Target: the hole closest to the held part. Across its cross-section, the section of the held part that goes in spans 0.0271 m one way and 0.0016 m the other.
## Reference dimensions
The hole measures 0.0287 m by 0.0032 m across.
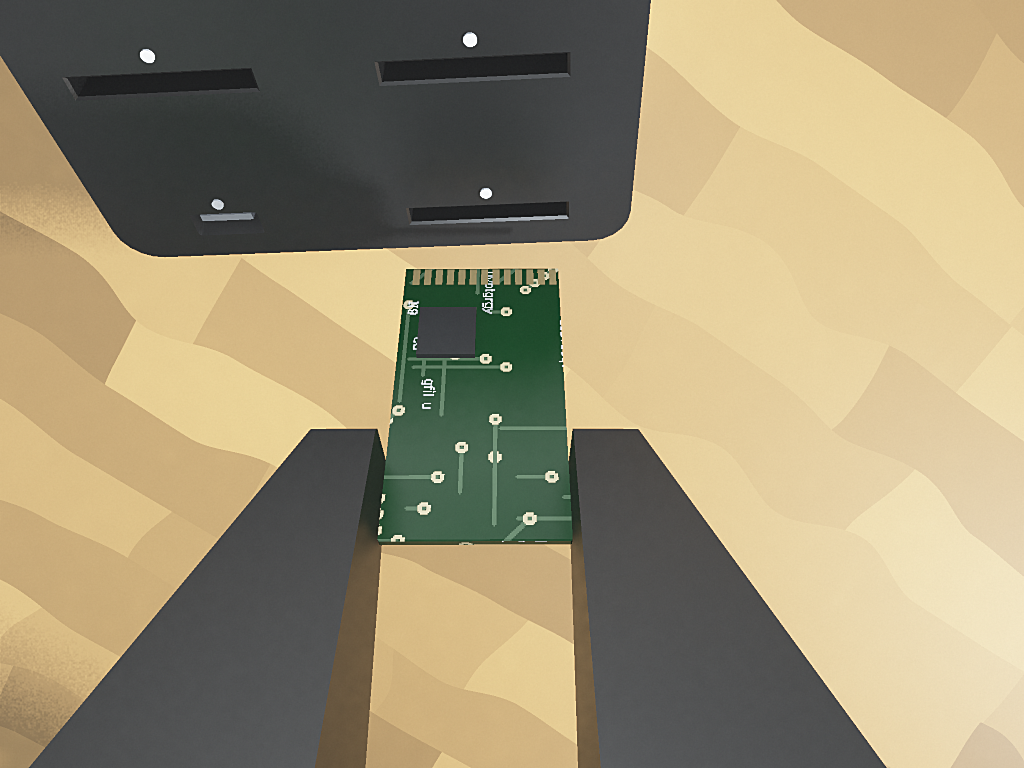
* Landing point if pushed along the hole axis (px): (483, 230)
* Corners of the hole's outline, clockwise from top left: (408, 209), (566, 203), (566, 216), (411, 223)
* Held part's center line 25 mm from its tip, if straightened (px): (478, 384)
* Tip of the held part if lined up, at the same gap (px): (486, 254)
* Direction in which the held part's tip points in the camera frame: [0.00, -0.82, 0.58]
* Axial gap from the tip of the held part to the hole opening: 10 mm
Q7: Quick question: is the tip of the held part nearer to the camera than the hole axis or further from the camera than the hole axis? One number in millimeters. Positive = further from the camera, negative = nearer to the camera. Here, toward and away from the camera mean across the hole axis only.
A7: 4
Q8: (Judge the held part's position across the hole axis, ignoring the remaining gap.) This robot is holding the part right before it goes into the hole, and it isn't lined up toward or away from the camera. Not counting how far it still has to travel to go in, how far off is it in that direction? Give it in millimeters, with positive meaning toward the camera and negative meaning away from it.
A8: -4 mm
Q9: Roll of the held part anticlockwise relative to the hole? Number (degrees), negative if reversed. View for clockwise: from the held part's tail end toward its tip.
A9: -3
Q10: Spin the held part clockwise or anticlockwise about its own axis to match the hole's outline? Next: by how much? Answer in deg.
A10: 3° anticlockwise
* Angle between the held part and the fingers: 1°
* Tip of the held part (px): (482, 271)
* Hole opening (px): (488, 213)
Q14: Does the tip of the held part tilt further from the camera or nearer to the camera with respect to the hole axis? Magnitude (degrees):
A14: 1° nearer
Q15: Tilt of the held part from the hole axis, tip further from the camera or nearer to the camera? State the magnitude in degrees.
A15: 1° nearer
